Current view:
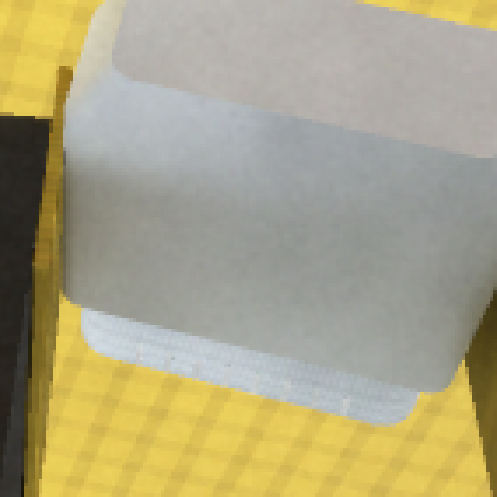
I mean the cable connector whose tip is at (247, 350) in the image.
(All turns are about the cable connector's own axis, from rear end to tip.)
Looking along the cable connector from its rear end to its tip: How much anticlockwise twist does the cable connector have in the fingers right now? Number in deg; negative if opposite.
-10
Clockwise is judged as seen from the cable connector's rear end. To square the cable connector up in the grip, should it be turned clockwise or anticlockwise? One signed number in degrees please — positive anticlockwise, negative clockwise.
10
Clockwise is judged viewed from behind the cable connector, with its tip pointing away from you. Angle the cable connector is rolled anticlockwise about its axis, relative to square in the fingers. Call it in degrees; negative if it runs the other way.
-10
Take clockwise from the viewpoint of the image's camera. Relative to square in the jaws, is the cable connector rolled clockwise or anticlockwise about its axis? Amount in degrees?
Clockwise, 10 deg
